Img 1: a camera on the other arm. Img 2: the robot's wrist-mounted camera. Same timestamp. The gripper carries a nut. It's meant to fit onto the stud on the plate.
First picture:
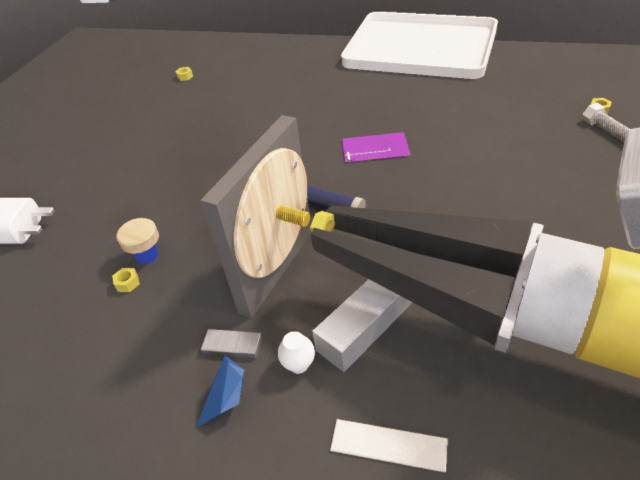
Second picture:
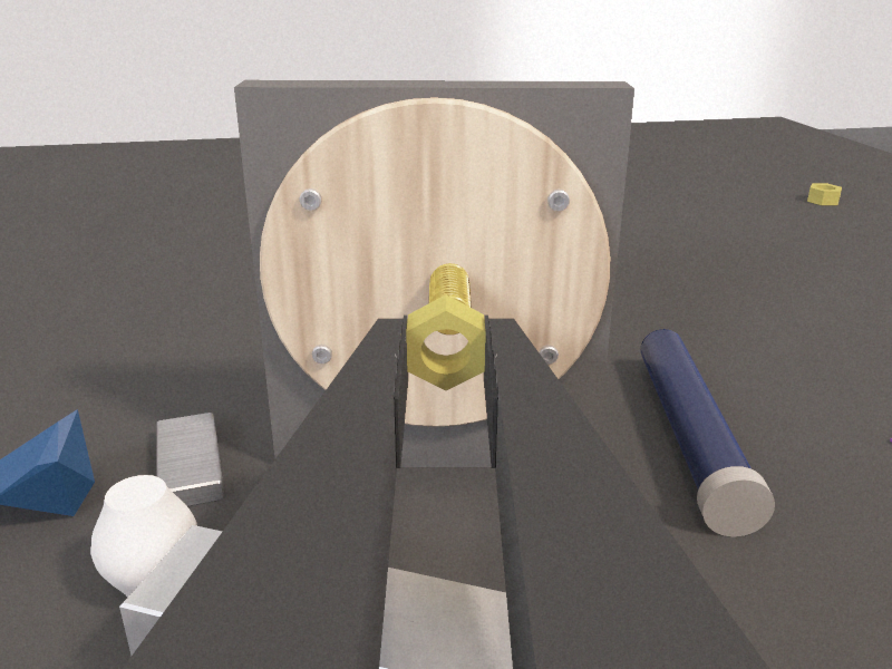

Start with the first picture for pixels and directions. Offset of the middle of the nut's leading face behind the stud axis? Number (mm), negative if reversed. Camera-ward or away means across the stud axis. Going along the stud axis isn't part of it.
-0.2
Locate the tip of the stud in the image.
(306, 219)
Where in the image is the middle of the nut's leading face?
(316, 224)
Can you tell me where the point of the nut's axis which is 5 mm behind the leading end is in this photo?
(323, 226)
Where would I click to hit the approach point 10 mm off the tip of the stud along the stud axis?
(320, 223)
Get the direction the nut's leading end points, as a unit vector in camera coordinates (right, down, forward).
[-0.89, -0.26, 0.38]
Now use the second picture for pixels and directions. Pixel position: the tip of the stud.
(450, 316)
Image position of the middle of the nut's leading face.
(446, 333)
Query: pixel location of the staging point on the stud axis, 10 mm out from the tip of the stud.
(450, 336)
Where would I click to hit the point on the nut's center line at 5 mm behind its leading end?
(446, 344)
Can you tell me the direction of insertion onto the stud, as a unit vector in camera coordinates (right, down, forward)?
[0.00, -0.44, 0.90]
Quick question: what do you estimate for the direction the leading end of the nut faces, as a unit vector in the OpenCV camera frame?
[0.00, -0.44, 0.90]
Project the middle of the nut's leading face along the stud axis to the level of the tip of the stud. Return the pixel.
(446, 318)
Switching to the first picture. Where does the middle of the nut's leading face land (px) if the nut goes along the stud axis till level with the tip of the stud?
(306, 221)
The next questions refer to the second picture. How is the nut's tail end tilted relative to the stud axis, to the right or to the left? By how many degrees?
0°
